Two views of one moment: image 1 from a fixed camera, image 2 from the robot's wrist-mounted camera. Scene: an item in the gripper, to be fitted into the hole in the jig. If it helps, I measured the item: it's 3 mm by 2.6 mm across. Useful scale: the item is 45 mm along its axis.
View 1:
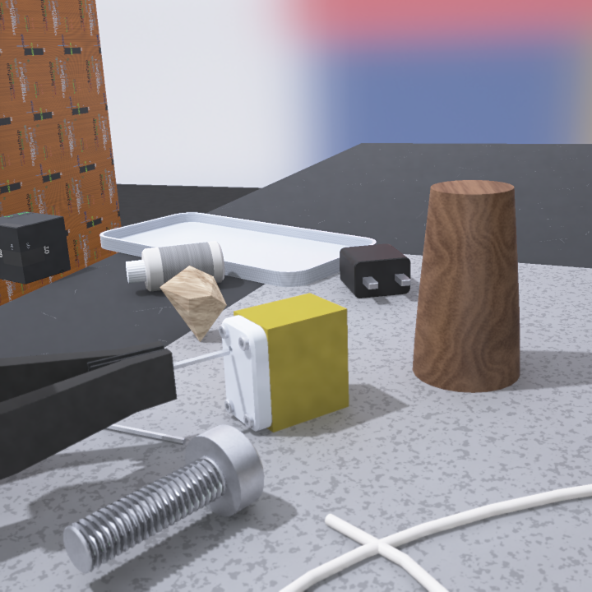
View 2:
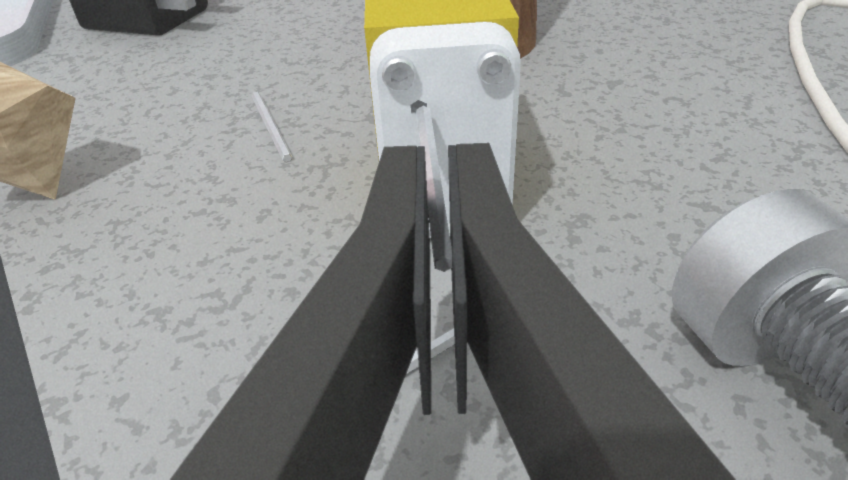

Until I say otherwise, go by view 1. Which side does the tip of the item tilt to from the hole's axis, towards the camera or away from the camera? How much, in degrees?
0°
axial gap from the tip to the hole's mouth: 1 mm
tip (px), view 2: (423, 112)
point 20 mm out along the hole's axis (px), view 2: (425, 163)
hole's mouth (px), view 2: (418, 108)
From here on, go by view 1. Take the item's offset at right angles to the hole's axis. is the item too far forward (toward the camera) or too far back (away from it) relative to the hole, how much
too far forward, 1 mm
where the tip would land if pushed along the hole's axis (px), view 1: (231, 350)
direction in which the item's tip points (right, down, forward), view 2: [-0.06, -0.63, 0.77]
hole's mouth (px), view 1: (230, 349)
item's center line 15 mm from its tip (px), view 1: (197, 359)
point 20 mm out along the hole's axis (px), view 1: (189, 360)
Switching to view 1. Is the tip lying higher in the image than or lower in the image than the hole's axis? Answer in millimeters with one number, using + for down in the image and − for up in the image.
+1
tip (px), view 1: (228, 351)
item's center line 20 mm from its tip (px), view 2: (430, 167)
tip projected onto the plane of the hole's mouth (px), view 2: (423, 109)
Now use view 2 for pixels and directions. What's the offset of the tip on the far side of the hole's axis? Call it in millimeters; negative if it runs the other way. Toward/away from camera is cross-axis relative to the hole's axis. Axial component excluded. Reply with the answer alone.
0
